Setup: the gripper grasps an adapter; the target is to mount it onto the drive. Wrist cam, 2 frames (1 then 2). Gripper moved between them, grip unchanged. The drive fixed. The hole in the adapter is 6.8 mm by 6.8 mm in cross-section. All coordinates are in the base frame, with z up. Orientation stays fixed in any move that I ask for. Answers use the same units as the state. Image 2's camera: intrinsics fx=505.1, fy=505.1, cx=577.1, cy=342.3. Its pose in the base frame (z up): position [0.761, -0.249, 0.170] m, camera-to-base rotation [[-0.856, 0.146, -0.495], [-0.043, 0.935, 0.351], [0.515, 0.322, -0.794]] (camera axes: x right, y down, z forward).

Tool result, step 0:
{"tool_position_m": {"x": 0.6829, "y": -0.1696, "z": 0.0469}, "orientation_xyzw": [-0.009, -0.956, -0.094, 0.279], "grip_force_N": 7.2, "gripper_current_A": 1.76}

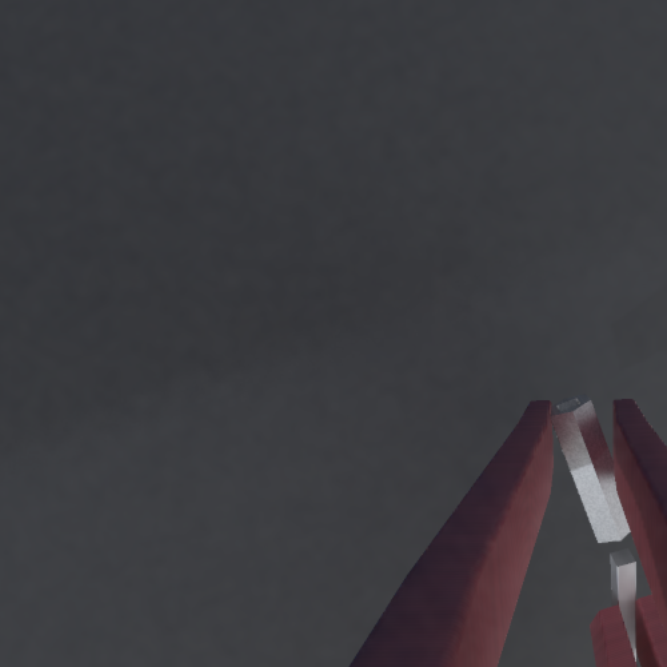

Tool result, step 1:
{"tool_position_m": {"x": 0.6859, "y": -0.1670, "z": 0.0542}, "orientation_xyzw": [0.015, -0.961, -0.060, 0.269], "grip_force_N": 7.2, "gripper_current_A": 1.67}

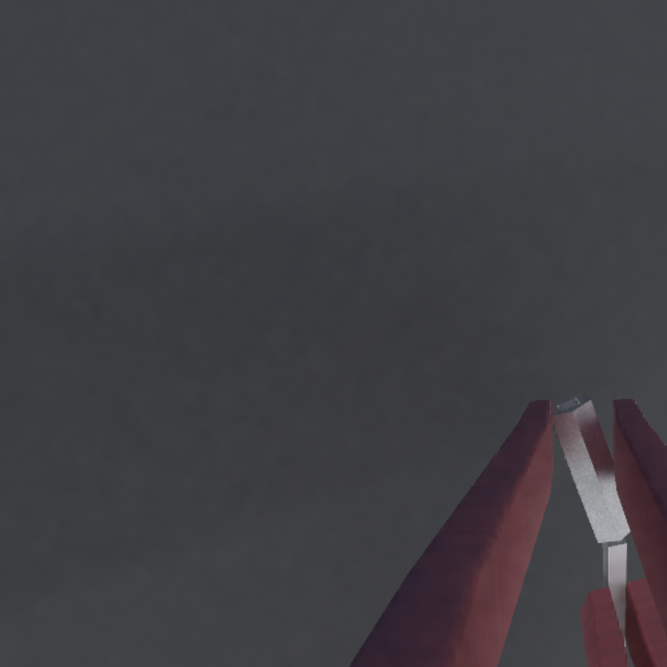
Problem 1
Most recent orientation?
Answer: [0.015, -0.961, -0.060, 0.269]
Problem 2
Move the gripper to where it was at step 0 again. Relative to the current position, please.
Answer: {"x": -0.0030, "y": -0.0026, "z": -0.0073}
